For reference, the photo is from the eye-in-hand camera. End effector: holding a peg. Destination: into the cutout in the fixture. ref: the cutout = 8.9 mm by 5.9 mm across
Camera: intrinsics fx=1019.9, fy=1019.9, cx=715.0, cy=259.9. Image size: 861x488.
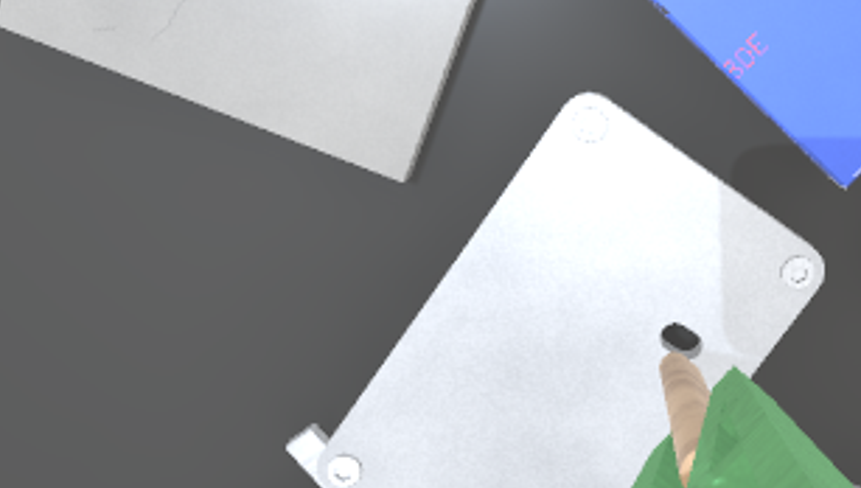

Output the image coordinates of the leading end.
x=680, y=372

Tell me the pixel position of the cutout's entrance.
x=681, y=341

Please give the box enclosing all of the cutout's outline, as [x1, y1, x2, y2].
[659, 323, 702, 359]

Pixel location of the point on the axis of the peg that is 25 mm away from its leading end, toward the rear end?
x=688, y=395

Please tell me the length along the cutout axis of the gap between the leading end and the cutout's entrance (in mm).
11.9

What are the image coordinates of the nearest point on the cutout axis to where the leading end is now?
x=685, y=361

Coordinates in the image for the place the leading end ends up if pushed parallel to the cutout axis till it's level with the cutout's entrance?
x=676, y=351

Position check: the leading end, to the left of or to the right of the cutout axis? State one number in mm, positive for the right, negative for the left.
-1.3

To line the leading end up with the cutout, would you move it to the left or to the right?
Right

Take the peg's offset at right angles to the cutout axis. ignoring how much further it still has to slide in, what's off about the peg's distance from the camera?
it's too far

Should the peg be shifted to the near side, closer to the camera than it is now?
Yes

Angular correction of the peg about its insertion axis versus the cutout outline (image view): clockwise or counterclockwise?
counterclockwise

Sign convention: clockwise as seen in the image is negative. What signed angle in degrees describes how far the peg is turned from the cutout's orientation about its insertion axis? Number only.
-6.3

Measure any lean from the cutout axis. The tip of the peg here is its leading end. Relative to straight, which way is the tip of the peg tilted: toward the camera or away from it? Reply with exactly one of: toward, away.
away

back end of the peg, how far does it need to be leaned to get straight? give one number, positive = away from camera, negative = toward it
+11.6°

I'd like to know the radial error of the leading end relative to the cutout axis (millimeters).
2.3
